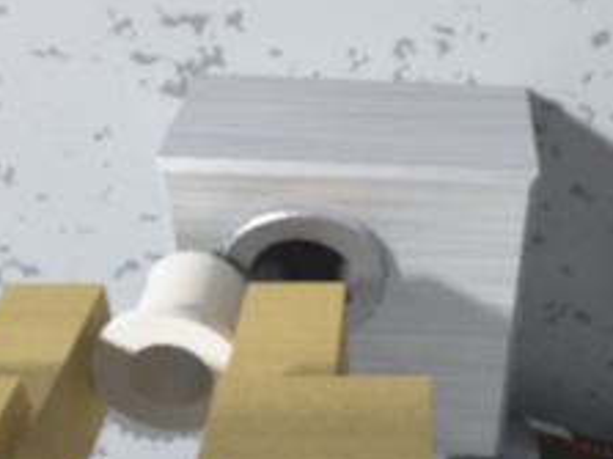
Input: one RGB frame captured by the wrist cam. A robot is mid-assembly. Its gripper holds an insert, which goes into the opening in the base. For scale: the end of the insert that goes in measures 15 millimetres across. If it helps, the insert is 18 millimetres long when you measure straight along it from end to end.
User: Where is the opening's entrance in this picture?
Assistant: [302, 280]
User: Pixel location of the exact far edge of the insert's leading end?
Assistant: [188, 330]
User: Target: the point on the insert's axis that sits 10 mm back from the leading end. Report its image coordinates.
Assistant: [182, 337]
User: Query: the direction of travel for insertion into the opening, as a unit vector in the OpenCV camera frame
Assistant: [0.03, -0.59, 0.81]
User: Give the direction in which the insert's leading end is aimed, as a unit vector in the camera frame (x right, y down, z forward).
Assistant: [0.00, -0.53, 0.85]
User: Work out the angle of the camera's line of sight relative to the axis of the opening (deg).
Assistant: 41.8
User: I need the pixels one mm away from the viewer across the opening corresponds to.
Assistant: 5.0
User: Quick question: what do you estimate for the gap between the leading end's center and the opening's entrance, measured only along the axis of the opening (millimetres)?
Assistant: 2.0
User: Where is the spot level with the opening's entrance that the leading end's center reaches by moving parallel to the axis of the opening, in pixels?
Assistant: [200, 284]
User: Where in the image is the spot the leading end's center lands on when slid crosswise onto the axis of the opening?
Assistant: [300, 289]
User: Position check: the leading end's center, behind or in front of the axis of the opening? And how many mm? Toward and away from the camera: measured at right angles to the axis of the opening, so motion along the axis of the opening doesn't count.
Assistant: 5.8 mm behind
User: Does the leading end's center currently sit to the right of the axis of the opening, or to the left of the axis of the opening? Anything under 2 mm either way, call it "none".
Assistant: left
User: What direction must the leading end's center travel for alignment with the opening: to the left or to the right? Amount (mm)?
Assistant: 14.4 mm right
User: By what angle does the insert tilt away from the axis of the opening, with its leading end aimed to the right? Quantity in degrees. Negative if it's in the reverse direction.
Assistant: -0.4
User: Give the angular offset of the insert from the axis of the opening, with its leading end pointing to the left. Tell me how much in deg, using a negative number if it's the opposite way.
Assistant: 0.4
